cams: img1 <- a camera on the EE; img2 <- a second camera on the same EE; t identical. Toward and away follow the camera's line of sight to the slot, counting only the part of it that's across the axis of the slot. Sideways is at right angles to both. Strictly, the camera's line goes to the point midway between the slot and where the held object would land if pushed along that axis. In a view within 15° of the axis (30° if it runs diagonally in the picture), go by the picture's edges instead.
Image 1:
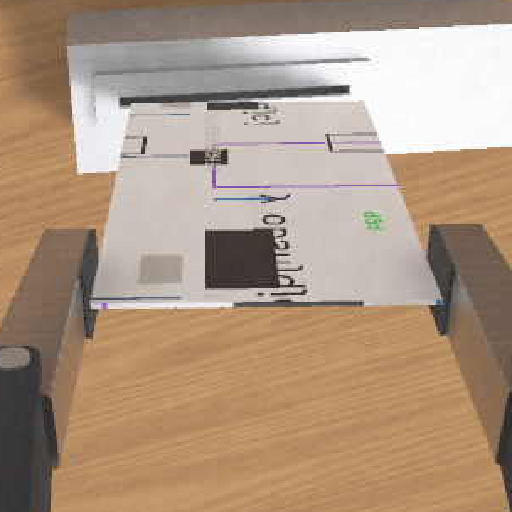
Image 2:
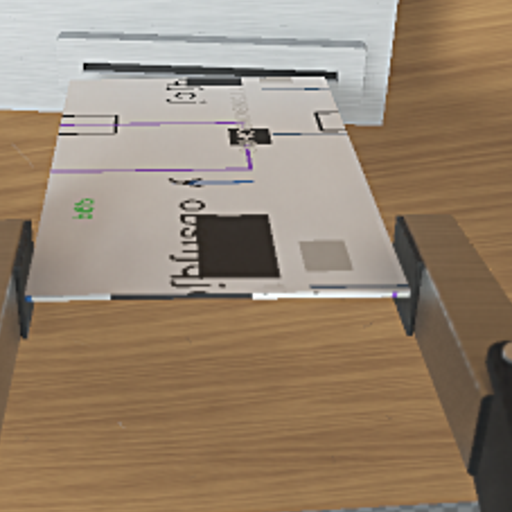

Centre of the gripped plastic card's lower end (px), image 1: (247, 103)
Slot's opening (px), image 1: (236, 96)
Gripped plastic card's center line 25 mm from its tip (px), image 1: (251, 146)
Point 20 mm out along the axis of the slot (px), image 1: (250, 121)
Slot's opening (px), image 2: (207, 72)
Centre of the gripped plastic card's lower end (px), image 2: (196, 79)
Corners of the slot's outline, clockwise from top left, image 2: (85, 63), (334, 72), (333, 80), (85, 71)
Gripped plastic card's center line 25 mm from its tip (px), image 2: (201, 126)
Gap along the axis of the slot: 5.0 mm
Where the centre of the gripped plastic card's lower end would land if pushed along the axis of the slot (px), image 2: (199, 70)
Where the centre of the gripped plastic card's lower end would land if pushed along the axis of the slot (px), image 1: (243, 97)
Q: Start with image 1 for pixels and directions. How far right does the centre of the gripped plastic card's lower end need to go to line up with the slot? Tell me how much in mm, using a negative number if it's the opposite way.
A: -1.4
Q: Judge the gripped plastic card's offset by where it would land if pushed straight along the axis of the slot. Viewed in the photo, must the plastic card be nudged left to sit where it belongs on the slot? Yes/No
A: Yes
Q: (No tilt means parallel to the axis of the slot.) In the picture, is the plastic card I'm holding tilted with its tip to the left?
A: No
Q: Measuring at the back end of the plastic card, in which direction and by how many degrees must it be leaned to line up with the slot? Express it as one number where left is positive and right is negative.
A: -9°
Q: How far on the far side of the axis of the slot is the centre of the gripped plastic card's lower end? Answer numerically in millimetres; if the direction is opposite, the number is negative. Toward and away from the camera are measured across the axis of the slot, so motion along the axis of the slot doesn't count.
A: 1.3
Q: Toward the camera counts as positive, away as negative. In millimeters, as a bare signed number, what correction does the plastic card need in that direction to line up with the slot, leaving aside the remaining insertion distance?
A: 1.3
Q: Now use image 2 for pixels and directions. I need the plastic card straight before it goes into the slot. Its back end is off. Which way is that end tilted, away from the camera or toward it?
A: Toward the camera.
